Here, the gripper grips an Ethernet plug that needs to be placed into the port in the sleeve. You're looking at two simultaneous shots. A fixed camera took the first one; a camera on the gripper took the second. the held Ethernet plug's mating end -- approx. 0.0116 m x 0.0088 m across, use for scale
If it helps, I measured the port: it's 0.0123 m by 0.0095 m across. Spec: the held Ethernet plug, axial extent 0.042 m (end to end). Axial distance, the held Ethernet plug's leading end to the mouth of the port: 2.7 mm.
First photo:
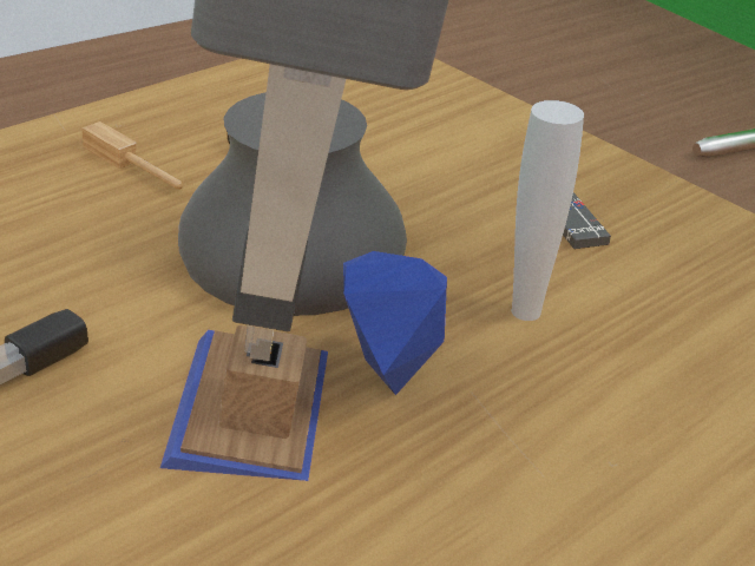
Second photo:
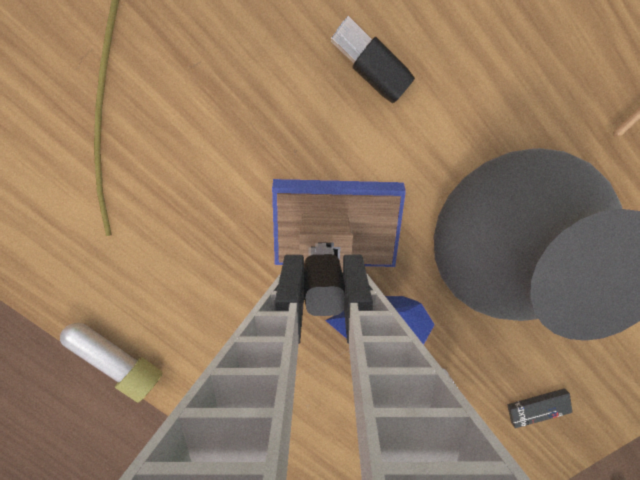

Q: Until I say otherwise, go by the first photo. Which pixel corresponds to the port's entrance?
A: (267, 352)
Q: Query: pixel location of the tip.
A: (261, 349)
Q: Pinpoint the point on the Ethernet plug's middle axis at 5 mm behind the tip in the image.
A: (262, 338)
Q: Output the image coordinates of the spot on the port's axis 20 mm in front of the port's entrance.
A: (275, 306)
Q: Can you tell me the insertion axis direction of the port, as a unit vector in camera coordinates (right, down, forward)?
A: [-0.18, 0.81, 0.56]
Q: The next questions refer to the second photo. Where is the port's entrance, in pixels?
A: (325, 255)
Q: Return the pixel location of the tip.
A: (320, 253)
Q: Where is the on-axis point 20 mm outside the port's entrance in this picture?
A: (326, 275)
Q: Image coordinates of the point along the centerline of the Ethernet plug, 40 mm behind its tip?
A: (325, 299)
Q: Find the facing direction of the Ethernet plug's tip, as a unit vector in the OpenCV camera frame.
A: [-0.05, -0.39, 0.92]
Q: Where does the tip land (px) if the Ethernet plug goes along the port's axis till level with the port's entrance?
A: (320, 251)
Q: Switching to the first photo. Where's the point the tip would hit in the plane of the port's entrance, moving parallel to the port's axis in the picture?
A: (260, 356)
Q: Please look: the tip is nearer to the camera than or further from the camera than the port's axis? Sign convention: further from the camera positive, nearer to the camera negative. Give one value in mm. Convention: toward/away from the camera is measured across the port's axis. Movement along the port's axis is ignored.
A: -2.3
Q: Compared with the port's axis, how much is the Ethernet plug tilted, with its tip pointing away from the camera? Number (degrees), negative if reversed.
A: -2
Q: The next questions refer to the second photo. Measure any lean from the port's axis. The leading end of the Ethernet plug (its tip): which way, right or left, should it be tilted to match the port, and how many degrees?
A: Right, 2°
